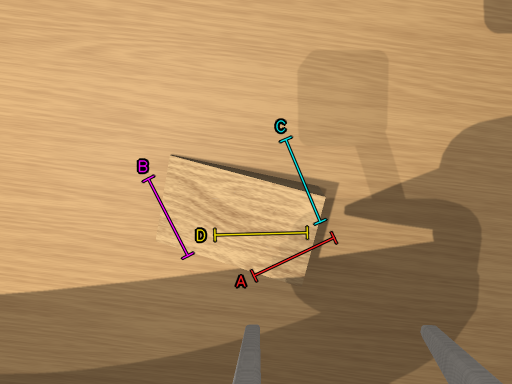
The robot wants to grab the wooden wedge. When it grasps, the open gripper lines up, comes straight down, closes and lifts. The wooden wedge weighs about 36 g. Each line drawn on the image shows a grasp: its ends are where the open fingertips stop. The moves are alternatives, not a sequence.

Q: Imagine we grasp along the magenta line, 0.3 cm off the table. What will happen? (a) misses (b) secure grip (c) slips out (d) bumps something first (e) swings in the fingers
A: c

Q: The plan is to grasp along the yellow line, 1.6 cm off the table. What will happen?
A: A finger hits the wooden wedge on the way in.
